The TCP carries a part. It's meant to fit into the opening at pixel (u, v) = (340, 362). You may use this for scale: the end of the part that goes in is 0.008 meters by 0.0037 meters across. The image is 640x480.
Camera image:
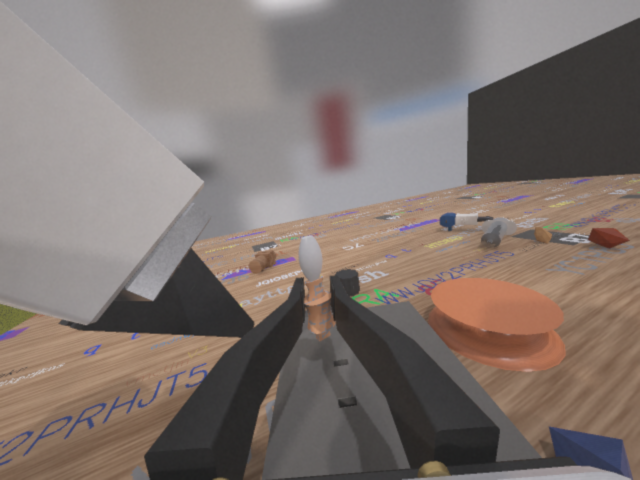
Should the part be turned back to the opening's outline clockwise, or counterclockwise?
clockwise
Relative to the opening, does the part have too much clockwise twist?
No.
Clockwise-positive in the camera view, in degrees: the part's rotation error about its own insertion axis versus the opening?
-30°
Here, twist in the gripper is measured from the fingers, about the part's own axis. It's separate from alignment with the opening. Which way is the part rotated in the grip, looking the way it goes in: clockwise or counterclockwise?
counterclockwise
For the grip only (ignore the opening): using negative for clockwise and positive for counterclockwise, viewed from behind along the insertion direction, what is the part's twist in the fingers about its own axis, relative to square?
30°
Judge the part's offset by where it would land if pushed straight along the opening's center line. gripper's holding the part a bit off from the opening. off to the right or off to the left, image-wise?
to the left
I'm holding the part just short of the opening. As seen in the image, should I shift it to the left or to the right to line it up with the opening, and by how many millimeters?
To the right, 7.6 mm
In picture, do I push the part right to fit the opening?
Yes
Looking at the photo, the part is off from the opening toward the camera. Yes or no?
No
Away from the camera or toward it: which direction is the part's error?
Away from the camera.
